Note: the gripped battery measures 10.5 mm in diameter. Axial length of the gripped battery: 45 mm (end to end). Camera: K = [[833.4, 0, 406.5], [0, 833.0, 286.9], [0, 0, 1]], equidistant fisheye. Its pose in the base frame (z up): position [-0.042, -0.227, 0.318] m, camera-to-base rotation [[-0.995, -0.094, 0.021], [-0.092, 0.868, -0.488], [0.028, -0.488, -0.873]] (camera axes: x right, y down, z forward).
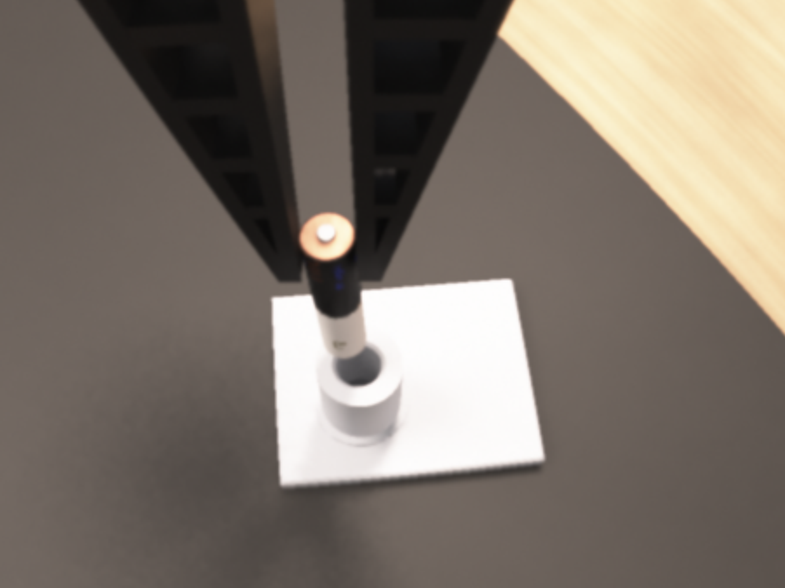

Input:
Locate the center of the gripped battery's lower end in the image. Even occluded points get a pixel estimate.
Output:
(344, 337)

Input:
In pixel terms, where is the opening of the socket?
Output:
(358, 364)

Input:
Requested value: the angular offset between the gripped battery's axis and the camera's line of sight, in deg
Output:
25.3 deg

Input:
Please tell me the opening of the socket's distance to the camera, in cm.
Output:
19.6 cm

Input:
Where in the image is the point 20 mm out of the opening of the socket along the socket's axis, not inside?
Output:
(356, 326)

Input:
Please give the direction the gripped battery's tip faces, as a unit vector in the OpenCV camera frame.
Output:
[0.01, 0.47, 0.88]

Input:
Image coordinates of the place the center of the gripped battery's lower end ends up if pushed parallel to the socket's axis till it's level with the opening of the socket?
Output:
(345, 352)

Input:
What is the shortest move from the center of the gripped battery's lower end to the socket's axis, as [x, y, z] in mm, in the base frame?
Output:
[-3.5, 2.8, 0.0]

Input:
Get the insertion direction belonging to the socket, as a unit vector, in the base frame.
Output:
[0.00, 0.00, -1.00]

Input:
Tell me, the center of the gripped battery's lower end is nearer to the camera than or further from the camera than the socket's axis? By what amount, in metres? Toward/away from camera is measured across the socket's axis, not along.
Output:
Further, 0.0034 m

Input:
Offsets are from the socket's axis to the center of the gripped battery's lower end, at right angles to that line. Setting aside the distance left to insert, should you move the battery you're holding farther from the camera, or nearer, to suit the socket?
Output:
Nearer

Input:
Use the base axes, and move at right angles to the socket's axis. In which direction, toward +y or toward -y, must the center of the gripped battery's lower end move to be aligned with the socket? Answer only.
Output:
+y

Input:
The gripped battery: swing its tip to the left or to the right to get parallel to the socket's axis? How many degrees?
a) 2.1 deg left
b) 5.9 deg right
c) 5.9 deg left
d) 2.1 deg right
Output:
a

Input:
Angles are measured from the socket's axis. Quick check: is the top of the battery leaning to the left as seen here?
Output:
Yes.

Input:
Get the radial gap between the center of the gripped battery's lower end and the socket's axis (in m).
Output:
0.0045 m
